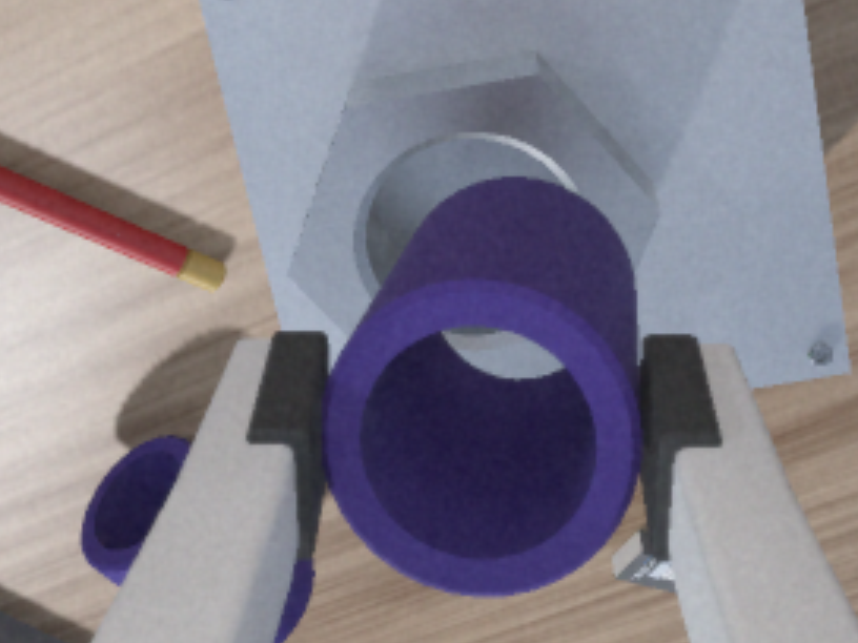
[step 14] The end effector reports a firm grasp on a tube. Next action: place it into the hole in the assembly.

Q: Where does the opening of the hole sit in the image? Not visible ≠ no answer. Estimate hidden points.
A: (472,244)
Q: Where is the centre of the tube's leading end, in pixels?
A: (516,294)
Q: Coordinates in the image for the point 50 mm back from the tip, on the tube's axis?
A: (482,422)
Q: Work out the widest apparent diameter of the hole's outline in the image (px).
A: 216 px
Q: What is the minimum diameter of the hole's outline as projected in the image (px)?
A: 197 px
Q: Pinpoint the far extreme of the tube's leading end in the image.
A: (514,410)
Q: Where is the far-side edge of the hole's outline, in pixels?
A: (473,341)
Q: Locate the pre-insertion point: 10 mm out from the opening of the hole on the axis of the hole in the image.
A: (471,270)
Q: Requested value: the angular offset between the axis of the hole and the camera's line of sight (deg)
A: 26°
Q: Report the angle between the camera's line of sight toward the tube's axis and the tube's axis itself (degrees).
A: 18°
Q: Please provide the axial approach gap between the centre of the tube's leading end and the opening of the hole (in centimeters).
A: 3.23 cm
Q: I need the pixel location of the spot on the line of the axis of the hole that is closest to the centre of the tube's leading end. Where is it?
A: (469,337)
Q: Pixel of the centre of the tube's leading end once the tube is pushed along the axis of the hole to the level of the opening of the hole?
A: (513,206)
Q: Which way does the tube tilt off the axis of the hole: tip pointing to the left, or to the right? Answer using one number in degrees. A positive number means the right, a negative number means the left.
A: +6
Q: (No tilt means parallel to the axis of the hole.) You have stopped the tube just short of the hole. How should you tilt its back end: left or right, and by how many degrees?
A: Right, 6°
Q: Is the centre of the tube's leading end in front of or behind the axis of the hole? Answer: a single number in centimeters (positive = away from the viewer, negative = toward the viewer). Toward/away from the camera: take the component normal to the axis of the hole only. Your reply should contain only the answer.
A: -0.74
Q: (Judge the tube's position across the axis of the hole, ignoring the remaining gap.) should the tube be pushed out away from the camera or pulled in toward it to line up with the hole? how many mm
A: pushed out away from the camera, 7.4 mm
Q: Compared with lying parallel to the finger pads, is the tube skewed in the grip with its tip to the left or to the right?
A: Right
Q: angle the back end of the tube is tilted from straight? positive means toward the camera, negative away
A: +11°
